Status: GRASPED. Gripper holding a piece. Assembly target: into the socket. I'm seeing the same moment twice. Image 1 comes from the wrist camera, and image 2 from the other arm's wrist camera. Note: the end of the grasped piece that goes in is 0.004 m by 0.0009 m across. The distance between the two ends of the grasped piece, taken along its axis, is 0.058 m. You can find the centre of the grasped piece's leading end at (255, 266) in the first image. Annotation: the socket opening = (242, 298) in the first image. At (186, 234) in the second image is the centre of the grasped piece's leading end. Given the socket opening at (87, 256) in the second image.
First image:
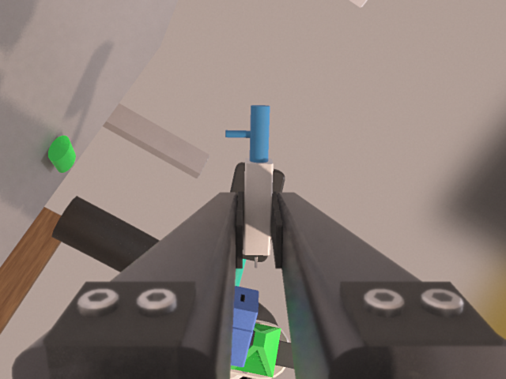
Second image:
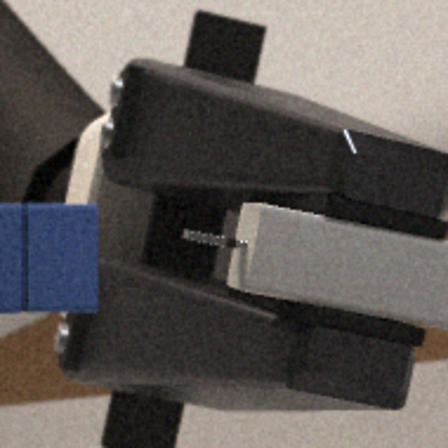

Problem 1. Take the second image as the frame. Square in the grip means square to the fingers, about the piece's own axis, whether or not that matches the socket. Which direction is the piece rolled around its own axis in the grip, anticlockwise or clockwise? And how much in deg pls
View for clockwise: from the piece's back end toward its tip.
Can't tell exactly from this view: somewhere between 13° clockwise and 17° anticlockwise. I'd look again from closer, or from another side.

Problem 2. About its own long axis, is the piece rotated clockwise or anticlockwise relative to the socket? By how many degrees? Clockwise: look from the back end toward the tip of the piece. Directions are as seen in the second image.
Hard to tell from this view: somewhere between 6° clockwise and 23° anticlockwise. I'd look again from closer, or from another side.

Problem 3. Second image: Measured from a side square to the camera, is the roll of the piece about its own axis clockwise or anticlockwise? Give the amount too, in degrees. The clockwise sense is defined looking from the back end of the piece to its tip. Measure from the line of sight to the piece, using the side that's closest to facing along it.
Hard to tell from this view: probably between 15° clockwise and 14° anticlockwise. A closer look or another angle would help.

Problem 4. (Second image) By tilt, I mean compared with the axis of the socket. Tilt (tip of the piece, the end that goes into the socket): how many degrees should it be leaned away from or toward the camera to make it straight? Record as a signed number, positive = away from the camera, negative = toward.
-5°

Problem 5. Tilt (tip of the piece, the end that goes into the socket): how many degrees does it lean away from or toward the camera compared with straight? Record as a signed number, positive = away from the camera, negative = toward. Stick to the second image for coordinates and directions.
5°

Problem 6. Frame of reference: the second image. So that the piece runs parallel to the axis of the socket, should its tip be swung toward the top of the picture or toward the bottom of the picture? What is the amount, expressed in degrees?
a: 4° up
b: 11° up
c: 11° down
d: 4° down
c

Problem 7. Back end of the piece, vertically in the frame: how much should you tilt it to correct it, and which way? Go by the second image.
11°, up

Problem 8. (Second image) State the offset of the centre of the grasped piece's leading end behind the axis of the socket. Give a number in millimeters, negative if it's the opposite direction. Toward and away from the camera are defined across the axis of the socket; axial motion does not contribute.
-7.7

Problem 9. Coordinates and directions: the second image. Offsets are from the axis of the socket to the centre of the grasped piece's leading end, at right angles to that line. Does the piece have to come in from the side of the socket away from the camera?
No

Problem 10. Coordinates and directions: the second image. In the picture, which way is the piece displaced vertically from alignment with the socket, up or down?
Up

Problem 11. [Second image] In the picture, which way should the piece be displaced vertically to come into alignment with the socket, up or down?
Down
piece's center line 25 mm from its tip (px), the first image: (257, 199)
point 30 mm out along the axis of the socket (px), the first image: (261, 222)
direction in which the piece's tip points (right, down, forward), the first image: [-0.02, 0.97, 0.25]
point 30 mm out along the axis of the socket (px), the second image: (339, 255)
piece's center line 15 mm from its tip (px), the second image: (319, 260)
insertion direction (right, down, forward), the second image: [-0.97, 0.00, -0.24]
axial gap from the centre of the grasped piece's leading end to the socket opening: 9.5 mm
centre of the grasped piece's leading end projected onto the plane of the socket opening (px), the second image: (98, 234)
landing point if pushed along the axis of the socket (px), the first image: (250, 288)

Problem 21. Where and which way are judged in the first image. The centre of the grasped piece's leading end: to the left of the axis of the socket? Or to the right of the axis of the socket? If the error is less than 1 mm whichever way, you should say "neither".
right

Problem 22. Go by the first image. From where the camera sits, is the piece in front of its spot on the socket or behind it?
behind

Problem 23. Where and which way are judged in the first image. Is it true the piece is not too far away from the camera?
No
